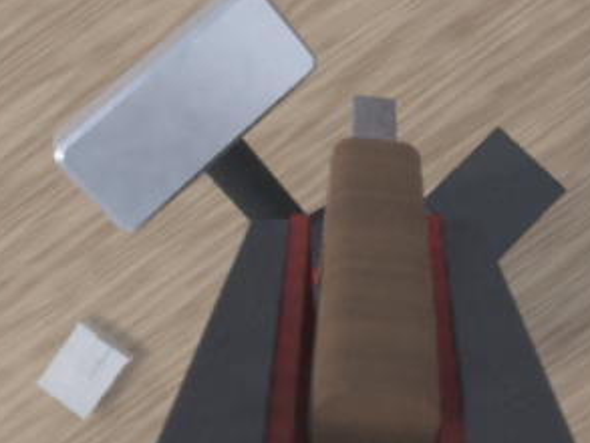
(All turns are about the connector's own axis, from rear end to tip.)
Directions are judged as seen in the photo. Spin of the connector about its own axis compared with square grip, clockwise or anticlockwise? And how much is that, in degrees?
7° clockwise
